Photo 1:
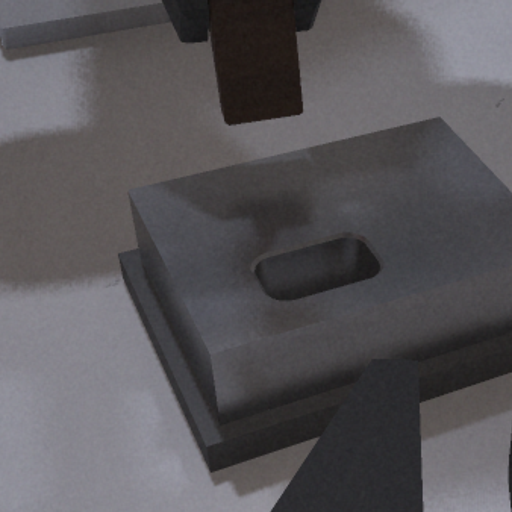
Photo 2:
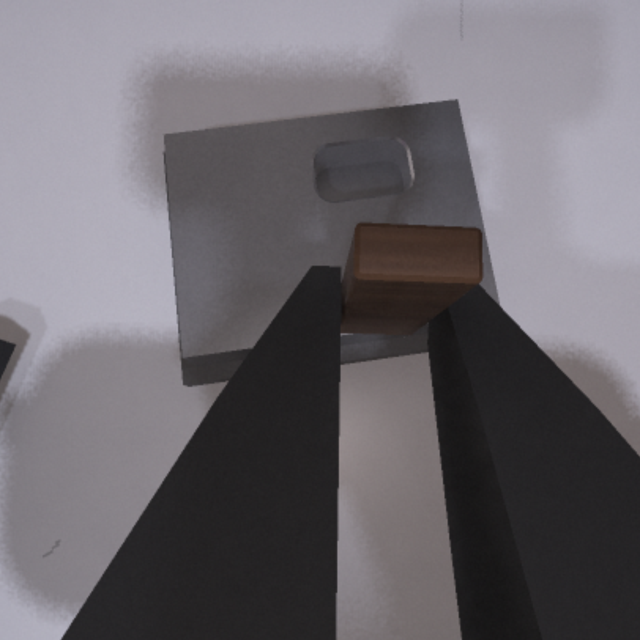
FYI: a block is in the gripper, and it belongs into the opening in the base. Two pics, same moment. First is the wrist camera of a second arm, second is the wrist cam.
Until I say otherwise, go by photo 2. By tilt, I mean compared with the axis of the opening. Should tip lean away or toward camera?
toward
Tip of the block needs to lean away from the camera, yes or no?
No
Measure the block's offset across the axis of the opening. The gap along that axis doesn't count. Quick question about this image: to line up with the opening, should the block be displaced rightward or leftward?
It should be displaced leftward.
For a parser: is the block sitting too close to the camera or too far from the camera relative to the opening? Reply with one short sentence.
It is too close to the camera.
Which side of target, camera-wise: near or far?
Near.
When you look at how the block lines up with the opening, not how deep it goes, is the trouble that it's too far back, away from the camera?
No
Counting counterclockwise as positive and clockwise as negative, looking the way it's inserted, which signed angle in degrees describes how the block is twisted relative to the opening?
-10°
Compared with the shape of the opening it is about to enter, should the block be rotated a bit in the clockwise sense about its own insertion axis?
No
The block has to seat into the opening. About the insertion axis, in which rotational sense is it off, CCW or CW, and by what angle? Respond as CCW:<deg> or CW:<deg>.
CW:10
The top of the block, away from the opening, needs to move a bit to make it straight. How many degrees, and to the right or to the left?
2° to the left
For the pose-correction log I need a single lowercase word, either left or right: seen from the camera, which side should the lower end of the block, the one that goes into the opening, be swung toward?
right
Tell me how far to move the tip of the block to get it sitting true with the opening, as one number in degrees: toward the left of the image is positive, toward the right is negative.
-2°
